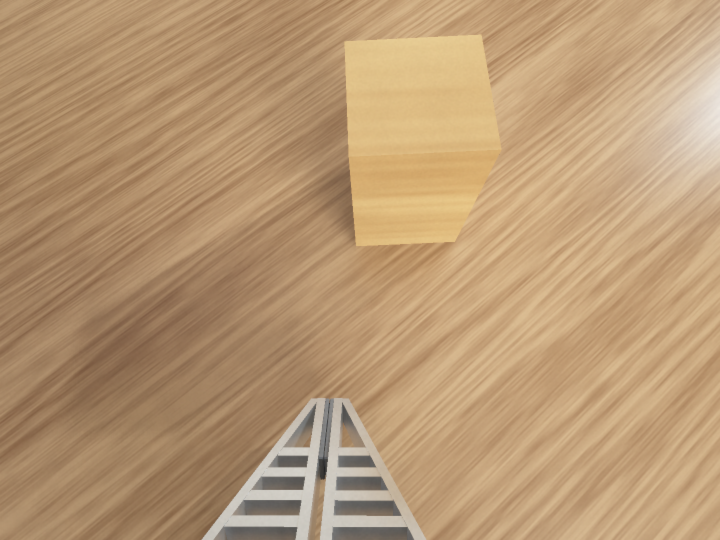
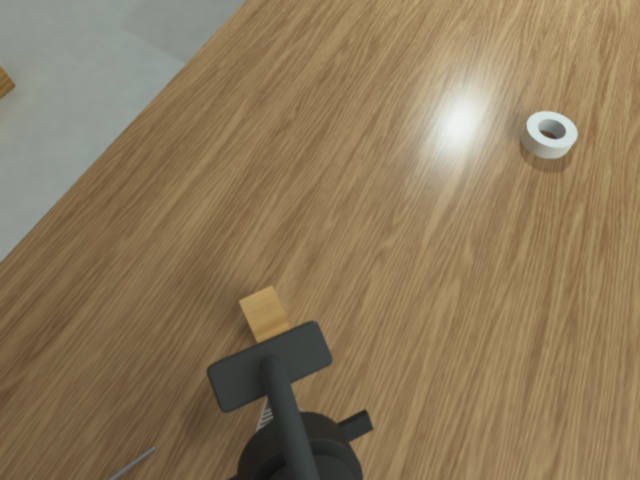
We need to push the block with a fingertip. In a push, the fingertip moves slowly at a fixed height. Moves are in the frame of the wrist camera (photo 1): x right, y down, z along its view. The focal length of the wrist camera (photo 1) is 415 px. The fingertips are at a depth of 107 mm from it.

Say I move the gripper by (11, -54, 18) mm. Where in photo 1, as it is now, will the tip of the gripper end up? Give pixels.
(373, 209)

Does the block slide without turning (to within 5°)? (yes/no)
no

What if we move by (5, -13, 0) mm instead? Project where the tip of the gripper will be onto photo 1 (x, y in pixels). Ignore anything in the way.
(349, 359)
